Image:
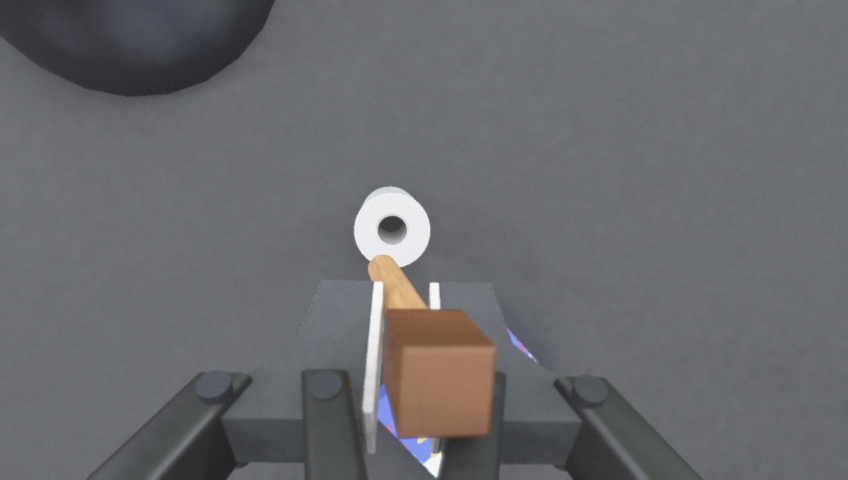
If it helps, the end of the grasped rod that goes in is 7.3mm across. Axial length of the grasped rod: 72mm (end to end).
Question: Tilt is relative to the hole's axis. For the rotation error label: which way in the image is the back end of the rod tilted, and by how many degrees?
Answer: Right, 6°
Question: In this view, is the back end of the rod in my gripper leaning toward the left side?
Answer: No
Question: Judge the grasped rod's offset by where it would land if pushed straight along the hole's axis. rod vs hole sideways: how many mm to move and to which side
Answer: 2.8 mm, right
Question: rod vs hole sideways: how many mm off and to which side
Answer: 2.8 mm, left
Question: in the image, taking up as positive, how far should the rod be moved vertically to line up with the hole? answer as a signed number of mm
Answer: +7.7 mm
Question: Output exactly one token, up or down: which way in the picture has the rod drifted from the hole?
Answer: down
